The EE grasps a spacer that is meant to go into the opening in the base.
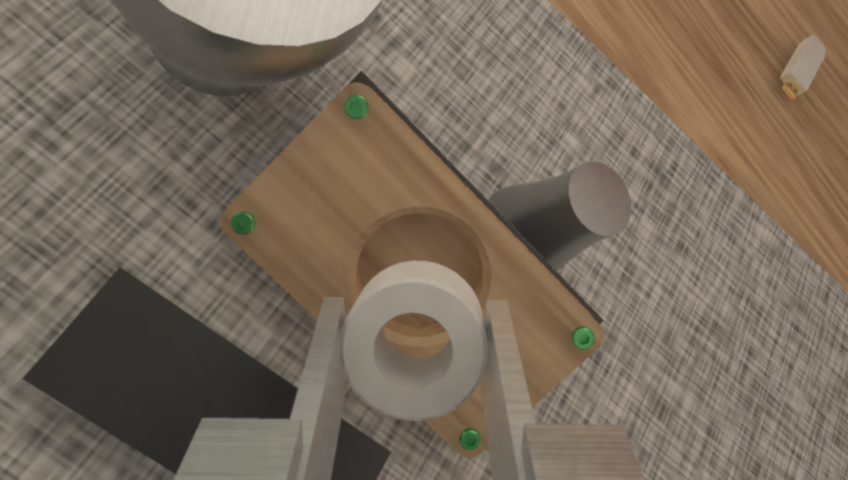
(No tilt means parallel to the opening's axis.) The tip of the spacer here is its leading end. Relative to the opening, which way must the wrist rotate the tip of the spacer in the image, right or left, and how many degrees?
Left, 3 degrees
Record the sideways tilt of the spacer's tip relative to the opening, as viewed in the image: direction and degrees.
Right, 3°
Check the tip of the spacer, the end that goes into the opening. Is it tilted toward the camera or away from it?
Away from it
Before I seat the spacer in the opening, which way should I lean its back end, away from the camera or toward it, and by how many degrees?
Away from the camera, by 3 degrees.
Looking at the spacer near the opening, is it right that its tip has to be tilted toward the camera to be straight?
Yes
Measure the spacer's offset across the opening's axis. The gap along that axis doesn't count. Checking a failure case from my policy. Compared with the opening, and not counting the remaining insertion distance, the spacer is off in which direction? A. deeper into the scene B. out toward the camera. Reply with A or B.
A
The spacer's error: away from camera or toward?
Away from the camera.
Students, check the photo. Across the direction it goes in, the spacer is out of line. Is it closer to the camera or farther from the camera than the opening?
Farther
